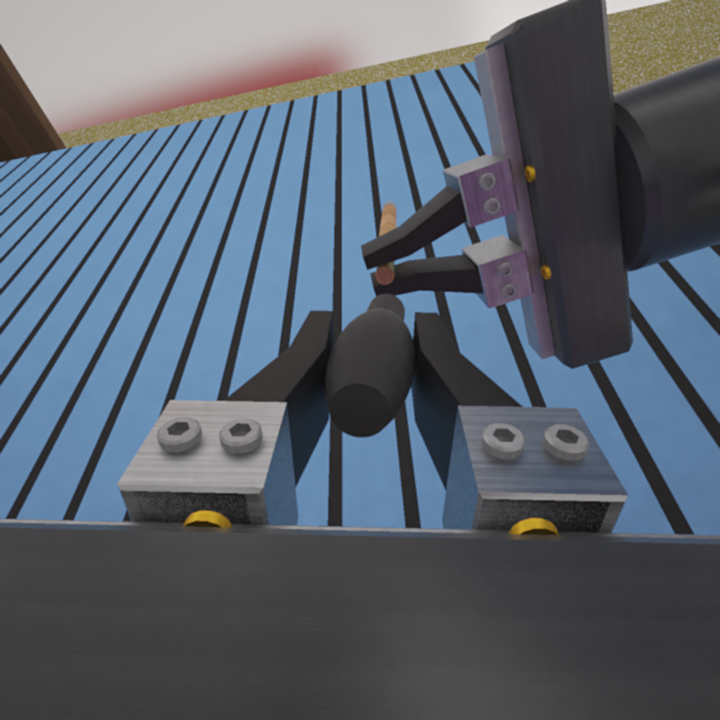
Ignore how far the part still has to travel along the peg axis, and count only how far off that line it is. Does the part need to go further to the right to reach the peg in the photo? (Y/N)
N
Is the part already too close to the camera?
No
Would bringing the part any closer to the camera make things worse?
No
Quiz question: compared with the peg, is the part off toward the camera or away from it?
Away from it
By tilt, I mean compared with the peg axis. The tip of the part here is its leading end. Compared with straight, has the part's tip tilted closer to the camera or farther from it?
Farther from the camera.
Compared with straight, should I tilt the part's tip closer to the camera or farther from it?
Closer to the camera.
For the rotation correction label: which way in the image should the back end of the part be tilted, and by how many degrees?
Right, 4°
